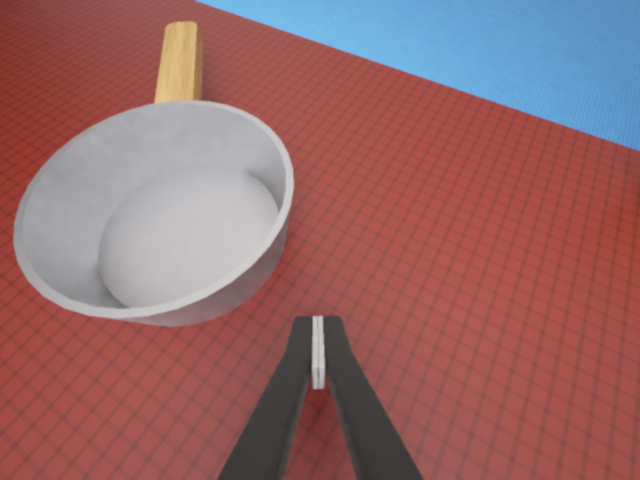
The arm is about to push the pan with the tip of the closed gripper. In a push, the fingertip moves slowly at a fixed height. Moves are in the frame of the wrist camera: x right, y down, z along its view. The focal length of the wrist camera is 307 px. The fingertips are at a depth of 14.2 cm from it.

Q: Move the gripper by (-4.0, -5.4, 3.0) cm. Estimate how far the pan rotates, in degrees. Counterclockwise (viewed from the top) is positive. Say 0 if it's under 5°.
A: 14

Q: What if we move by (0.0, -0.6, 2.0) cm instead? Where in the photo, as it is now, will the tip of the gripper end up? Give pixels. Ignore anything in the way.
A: (318, 302)
